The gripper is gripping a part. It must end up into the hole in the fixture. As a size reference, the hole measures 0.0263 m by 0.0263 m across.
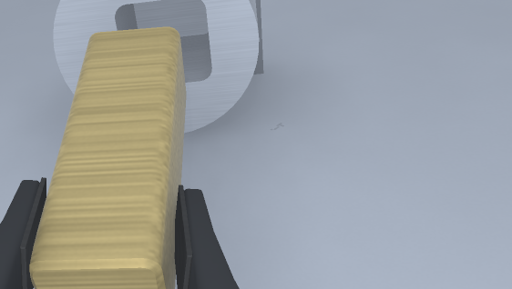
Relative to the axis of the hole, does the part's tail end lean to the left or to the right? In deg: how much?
Right, 2°

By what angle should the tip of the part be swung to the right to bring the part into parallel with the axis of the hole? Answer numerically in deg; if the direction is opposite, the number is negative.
2

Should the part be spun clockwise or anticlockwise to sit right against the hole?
anticlockwise

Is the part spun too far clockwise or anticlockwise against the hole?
clockwise

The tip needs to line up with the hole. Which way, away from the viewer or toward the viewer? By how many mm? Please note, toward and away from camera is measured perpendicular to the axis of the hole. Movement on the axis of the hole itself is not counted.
Toward, 2 mm

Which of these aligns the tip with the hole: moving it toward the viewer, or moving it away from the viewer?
Toward

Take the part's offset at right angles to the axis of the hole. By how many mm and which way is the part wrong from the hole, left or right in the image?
6 mm left

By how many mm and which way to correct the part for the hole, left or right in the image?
6 mm right

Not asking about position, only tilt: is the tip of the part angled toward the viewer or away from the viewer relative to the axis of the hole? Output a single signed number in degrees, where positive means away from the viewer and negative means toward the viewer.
-5

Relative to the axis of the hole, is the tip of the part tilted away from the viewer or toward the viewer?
Toward

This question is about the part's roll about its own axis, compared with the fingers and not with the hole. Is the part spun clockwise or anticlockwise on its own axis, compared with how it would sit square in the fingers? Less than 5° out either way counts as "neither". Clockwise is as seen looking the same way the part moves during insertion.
Anticlockwise
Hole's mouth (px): (164, 44)
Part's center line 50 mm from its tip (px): (120, 191)
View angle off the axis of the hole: 25°
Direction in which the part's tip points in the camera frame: [0.07, -0.72, 0.69]
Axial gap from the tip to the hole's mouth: 13 mm
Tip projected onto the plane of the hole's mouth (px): (144, 46)
